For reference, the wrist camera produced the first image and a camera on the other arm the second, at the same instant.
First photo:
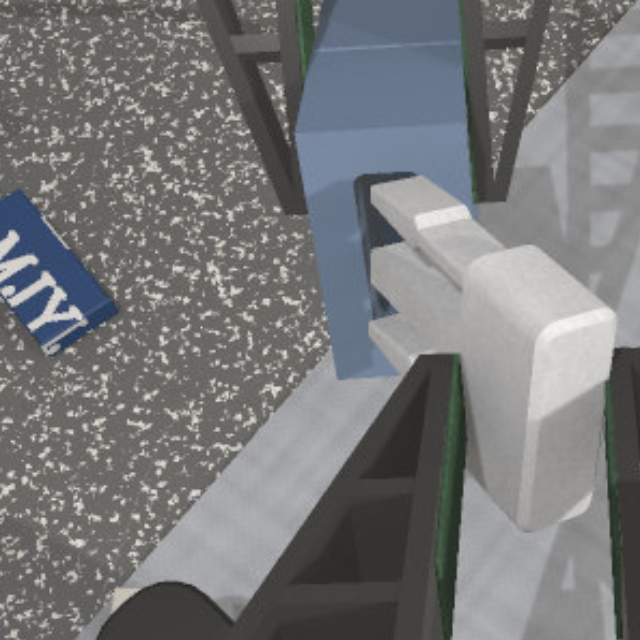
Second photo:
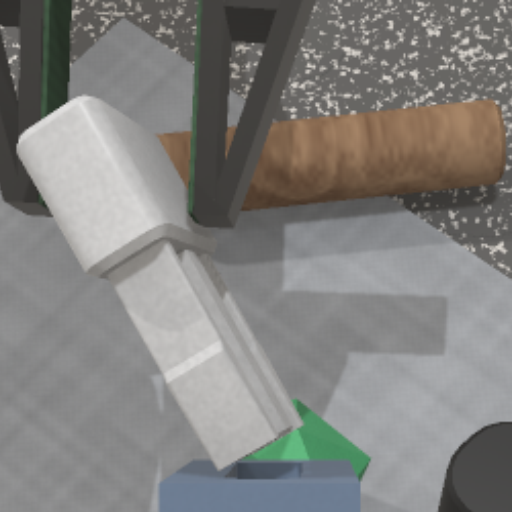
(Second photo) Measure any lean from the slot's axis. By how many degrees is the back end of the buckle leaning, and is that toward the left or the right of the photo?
29°, toward the left.
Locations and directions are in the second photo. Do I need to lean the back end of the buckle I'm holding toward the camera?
Yes.
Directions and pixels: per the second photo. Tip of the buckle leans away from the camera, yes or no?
No
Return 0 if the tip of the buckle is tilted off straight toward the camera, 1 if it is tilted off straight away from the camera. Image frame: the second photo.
0
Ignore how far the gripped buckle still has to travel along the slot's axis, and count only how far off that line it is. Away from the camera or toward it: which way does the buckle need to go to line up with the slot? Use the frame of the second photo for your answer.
away
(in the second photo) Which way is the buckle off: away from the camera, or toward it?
toward
